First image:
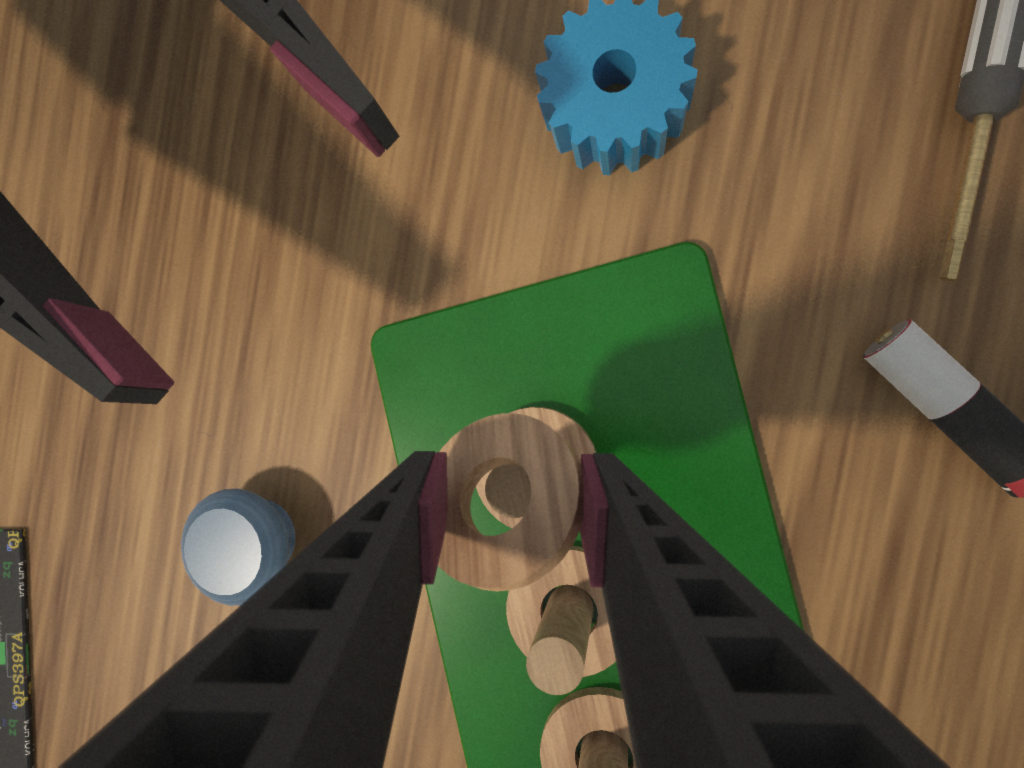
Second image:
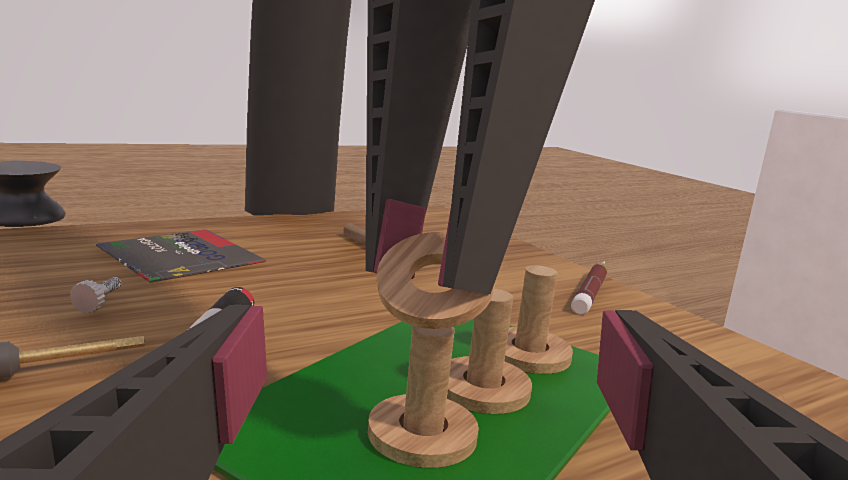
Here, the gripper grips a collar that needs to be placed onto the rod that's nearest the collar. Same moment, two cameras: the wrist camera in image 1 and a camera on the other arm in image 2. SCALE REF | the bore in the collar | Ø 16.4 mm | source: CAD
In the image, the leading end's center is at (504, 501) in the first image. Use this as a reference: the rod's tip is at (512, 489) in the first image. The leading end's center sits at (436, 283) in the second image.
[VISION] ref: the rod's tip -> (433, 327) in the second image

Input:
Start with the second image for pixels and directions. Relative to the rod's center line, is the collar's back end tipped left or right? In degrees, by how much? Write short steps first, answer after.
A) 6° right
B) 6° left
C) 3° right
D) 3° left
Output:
Leading end at (436, 283)
10 mm back along its center line: (435, 260)
If it were straight, that would be at (439, 252)
The difference has a component of 3.3 px left
At about 3.29 px/mm, that's 3.3 / 3.29 = 1.0 mm
Its back end leans asin(1.0 / 10) = 6° that way, so its leading end points right
=> B

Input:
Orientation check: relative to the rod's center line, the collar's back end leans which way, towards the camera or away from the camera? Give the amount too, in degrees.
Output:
Towards, 29°

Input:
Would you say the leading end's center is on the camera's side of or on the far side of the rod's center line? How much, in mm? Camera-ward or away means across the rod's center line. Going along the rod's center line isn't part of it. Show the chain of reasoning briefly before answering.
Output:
The second image: leading end at (436, 283), rod at (433, 327)
The first image: leading end at (504, 501), rod at (512, 489)
Let g be the gap along the axis, d the offset away from the second image's camera, and s the offset to the right in the second image
s ≈ -0.6 mm
In the second image it looks 13.6 mm out along the axis: 0.92 g + 0.4 d = 13.6
In the first image it looks 0.8 mm across the axis (down is positive): 1.0 d + 0.05 s = 0.8
Solving: g = 14.4 mm, d = 0.8 mm
=> Far side, 0.8 mm
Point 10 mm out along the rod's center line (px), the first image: (504, 497)
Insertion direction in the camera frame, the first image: [0.20, 0.00, 0.98]
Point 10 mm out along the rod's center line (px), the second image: (436, 297)
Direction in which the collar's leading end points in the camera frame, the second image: [0.04, 0.72, 0.69]
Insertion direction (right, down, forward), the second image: [-0.09, 0.96, 0.27]
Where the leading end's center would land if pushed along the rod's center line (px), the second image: (431, 326)
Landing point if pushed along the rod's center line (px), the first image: (516, 490)
